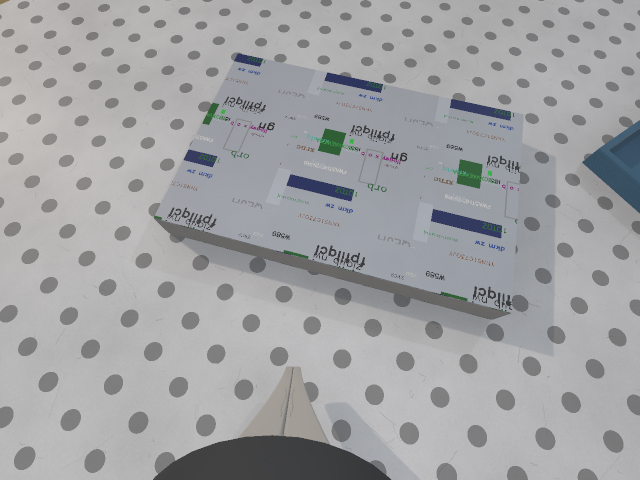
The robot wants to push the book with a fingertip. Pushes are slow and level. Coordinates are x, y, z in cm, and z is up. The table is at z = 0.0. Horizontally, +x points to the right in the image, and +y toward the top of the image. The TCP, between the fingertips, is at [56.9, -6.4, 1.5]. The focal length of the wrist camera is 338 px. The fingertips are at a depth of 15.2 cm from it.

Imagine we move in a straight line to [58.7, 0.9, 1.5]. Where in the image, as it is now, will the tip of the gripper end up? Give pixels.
[330, 224]

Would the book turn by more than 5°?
No.

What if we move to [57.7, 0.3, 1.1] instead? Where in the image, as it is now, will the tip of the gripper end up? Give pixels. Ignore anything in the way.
[312, 237]

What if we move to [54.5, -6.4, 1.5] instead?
[239, 371]
